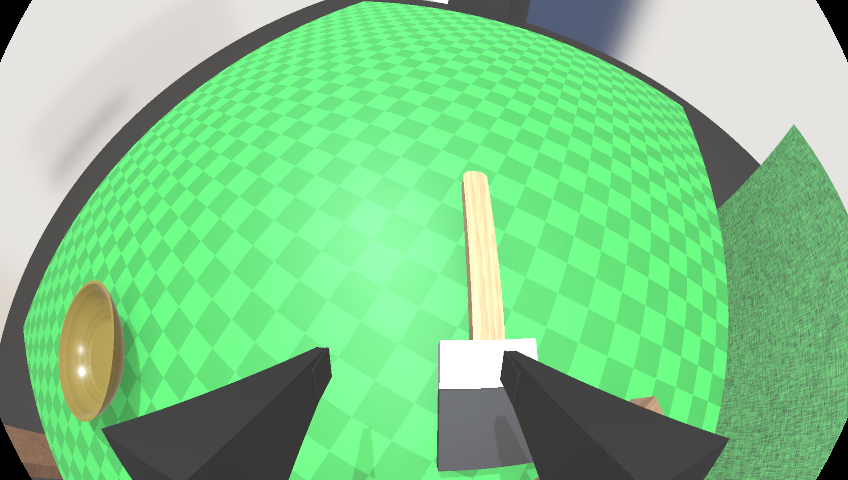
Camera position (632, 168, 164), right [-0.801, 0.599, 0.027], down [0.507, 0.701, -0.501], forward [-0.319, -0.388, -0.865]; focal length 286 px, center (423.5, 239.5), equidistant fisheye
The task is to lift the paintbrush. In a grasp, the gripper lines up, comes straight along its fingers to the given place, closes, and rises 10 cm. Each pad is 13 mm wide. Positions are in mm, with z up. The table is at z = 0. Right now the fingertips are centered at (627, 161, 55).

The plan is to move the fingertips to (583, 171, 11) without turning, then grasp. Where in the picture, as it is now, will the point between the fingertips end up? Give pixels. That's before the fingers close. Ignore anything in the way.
(491, 338)

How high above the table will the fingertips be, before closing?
11 mm

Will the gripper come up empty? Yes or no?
No

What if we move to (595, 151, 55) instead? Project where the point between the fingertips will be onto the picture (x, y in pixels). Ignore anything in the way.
(466, 299)

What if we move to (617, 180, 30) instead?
(457, 391)
